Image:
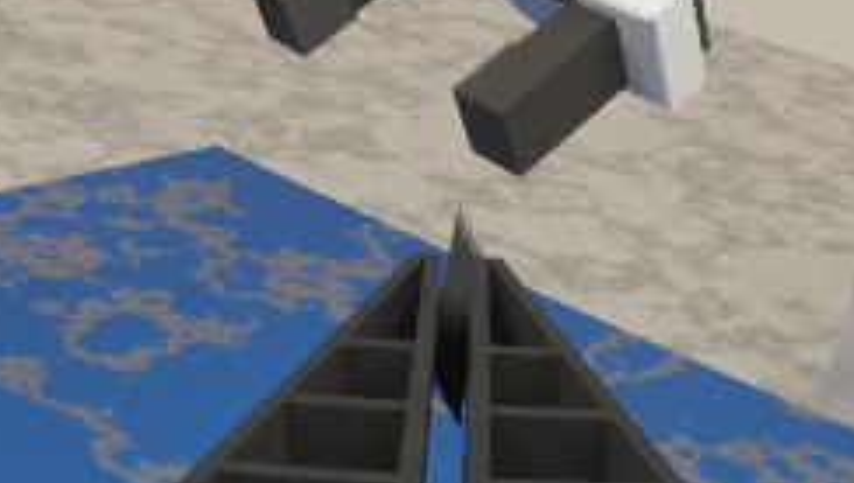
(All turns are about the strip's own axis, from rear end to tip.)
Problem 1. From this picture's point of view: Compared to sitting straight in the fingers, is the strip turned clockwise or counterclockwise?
counterclockwise
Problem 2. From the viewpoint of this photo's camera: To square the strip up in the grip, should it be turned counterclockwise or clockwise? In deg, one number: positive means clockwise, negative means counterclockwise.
29
